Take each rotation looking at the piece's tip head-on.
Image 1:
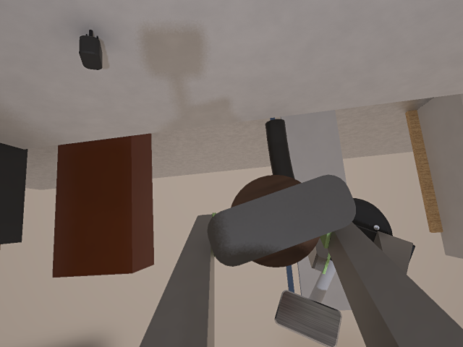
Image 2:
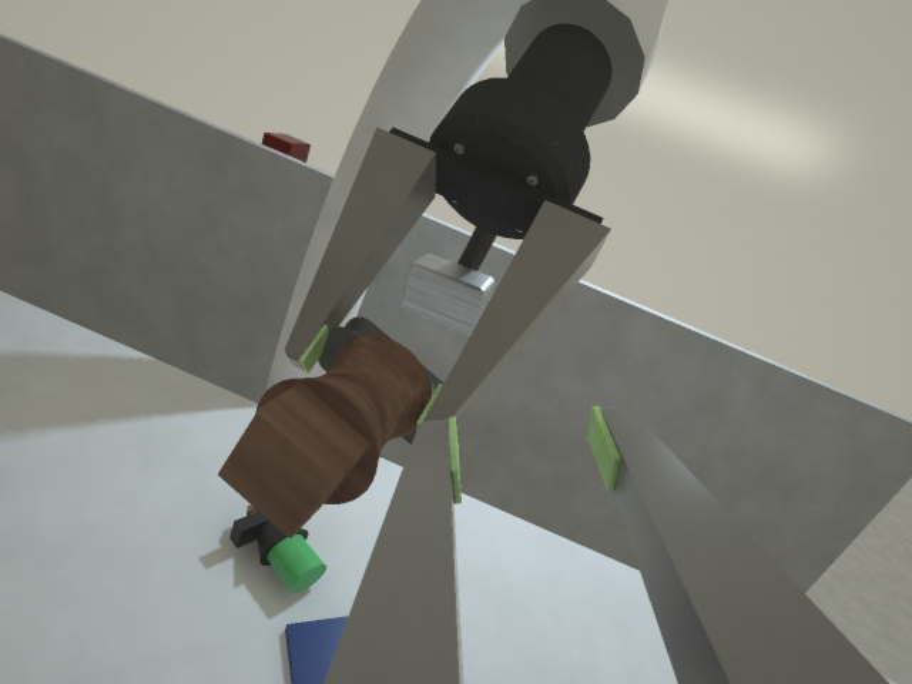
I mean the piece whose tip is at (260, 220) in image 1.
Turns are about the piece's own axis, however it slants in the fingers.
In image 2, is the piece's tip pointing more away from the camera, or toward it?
toward

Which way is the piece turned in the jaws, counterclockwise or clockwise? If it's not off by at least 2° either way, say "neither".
clockwise
